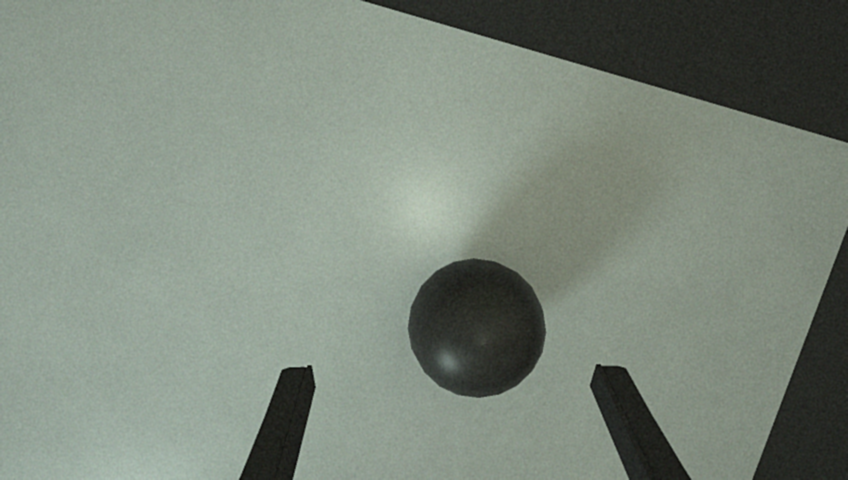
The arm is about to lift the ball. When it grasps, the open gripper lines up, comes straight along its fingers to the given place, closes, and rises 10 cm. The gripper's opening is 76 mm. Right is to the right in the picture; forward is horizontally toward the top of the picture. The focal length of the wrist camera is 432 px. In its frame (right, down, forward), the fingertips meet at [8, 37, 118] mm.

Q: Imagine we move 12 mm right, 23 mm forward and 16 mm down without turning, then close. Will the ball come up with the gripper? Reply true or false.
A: false
